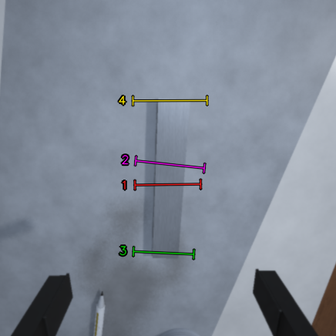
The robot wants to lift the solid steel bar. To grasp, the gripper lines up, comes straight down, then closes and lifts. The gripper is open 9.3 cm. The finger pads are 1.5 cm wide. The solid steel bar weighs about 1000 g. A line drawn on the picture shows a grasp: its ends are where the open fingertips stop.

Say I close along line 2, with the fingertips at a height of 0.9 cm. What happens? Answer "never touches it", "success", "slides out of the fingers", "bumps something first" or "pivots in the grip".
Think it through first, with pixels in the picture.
Open fingertips: (135, 160) and (204, 168)
Way in: clear.
The fingers overlap it by 0.5 cm from their tips.
Width at the pads: 3.9 cm
Once gripped, the pads press on it head-on.
Weight: about 1000 g
Center of mass: (169, 185), 3.1 cm horizontally from the middle of where it's gripped
That's more twist than the pads can resist.
Answer: pivots in the grip
